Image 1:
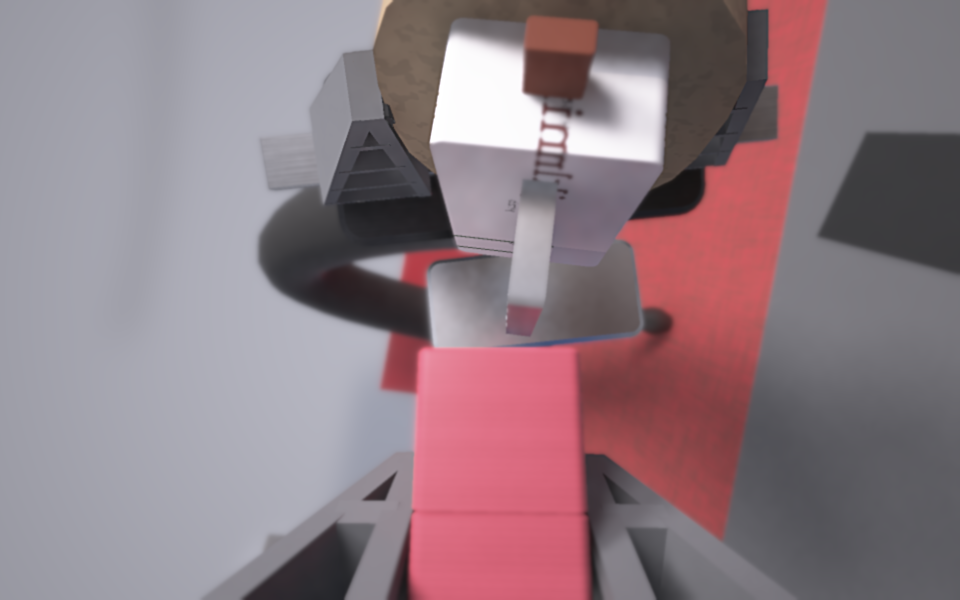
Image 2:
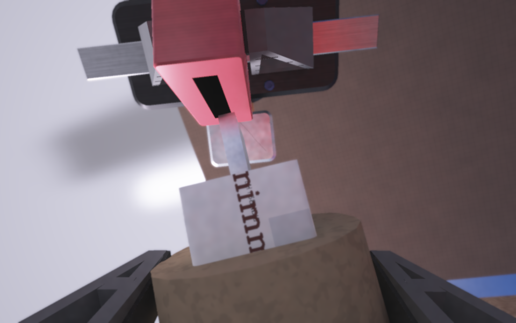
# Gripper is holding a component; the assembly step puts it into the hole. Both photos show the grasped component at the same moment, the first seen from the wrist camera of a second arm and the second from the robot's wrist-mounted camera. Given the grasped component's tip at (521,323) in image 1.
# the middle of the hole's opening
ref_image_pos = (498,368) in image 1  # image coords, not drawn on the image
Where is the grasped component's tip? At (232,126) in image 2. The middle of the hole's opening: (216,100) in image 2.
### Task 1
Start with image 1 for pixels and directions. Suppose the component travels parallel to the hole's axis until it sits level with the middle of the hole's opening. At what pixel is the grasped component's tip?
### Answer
(521,363)

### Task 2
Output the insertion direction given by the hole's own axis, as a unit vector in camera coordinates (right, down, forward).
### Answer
[-0.01, 0.96, -0.26]

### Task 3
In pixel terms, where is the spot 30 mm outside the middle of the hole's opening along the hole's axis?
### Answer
(498,167)

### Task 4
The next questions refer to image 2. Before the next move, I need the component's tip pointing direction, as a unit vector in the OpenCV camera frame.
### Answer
[-0.23, -0.96, 0.13]

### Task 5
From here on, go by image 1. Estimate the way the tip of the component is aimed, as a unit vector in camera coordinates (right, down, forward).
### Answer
[-0.14, 0.97, -0.21]

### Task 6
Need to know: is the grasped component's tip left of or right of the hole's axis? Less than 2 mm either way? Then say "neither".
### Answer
Right

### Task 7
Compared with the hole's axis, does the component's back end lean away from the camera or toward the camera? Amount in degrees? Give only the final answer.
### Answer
Toward, 2 deg

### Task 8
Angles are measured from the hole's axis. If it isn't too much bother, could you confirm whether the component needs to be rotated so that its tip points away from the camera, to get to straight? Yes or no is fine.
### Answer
No

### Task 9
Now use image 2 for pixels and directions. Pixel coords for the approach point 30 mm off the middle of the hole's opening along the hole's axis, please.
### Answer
(225,229)

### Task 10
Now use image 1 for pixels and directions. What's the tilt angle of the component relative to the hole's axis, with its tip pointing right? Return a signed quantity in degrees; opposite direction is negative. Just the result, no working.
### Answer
-8

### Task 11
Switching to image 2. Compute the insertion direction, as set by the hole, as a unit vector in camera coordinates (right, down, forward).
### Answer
[-0.10, -0.98, 0.18]

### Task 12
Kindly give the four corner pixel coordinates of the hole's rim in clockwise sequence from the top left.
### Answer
(191,77), (217,75), (232,116), (215,118)

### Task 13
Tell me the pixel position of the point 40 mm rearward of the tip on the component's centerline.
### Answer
(269,287)

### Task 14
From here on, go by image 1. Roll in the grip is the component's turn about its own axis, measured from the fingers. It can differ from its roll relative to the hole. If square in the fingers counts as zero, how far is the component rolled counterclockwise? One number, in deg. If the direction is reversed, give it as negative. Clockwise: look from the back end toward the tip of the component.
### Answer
-1

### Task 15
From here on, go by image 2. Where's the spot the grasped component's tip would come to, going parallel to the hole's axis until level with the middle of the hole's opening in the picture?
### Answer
(230,108)

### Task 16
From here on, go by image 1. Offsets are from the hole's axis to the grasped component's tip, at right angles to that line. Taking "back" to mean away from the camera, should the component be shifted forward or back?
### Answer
back

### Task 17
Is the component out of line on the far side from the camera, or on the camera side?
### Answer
On the camera side, 5.2 mm.

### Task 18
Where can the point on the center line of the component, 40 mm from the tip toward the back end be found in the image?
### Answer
(553,49)

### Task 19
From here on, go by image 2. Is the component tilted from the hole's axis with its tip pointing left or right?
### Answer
Left
